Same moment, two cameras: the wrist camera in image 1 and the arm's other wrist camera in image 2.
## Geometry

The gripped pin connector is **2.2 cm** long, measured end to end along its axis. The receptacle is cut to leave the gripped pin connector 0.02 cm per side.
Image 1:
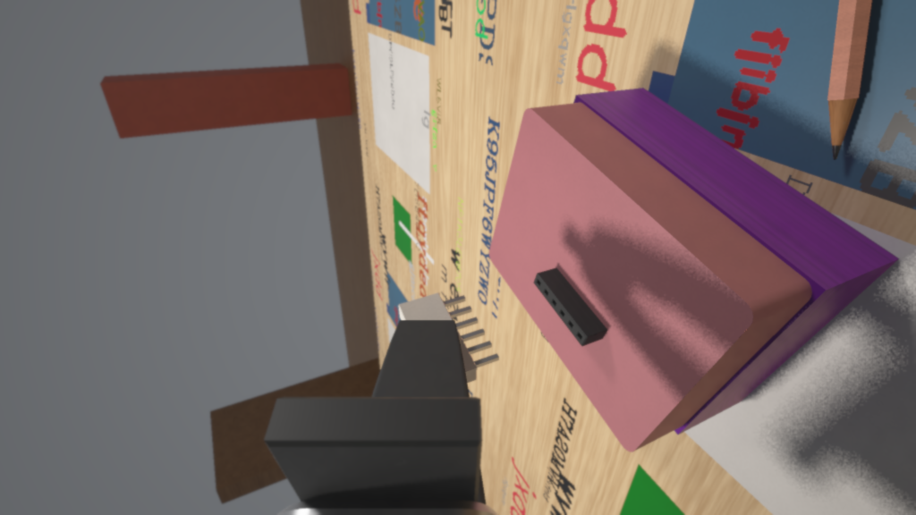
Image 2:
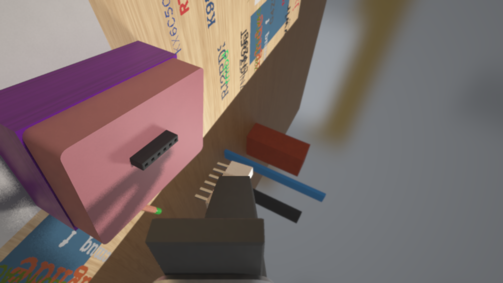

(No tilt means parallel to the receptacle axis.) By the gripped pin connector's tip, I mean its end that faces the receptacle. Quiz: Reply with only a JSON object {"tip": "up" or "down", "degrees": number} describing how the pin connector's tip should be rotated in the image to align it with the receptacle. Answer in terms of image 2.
{"tip": "up", "degrees": 6.7}
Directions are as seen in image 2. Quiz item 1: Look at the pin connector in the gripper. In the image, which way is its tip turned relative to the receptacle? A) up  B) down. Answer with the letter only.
B
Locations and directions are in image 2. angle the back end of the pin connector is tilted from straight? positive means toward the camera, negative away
+3.2°
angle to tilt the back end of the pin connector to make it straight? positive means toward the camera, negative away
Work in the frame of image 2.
-3.2°
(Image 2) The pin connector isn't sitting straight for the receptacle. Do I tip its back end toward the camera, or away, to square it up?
Away
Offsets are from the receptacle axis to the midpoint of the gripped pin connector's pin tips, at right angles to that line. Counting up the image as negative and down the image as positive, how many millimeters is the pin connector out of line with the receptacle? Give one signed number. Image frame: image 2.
+2.6 mm
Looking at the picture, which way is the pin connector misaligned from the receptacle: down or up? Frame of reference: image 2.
Down
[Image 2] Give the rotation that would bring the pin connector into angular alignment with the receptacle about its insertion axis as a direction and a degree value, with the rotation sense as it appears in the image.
clockwise 4.4 deg
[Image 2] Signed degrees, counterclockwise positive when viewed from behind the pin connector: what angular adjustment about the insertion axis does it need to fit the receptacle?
-4.4
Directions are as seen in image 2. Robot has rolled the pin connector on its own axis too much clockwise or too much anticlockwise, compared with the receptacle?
anticlockwise
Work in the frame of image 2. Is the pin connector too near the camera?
No
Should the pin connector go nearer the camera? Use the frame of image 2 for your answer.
Yes
